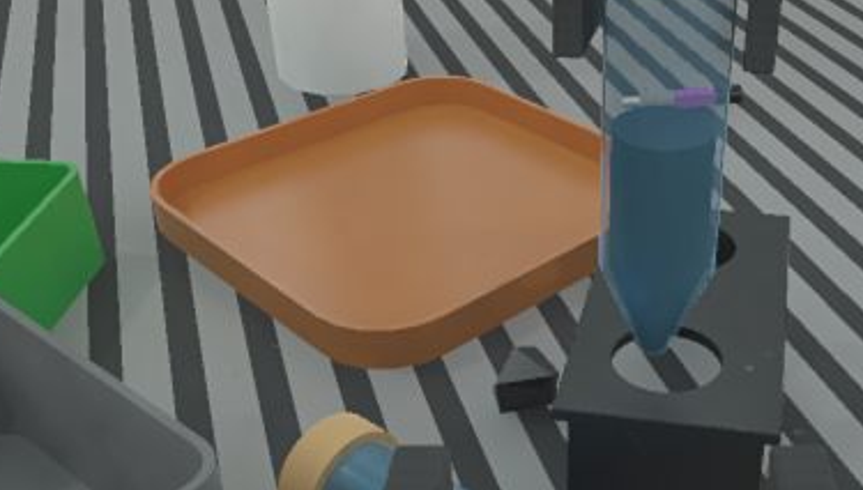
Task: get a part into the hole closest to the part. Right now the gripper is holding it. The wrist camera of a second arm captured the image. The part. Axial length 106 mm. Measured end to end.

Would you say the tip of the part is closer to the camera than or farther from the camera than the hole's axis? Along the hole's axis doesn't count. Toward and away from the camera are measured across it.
Closer

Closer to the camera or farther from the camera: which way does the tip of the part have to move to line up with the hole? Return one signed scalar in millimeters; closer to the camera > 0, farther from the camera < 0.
-9.8

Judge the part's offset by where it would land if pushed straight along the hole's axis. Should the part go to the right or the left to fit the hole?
It should go to the right.

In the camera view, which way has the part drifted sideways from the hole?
To the left

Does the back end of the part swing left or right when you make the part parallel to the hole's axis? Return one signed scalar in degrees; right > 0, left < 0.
0

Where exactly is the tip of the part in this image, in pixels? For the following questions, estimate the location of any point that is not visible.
(652, 347)

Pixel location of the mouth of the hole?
(666, 357)

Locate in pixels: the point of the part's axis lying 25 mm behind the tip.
(657, 260)

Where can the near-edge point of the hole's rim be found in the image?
(665, 392)

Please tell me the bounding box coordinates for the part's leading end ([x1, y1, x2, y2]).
[639, 339, 666, 355]

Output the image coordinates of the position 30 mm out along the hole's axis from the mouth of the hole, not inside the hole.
(672, 258)

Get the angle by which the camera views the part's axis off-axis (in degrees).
54

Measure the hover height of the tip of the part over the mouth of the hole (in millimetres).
10.1

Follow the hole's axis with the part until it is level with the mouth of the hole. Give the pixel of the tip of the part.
(651, 380)
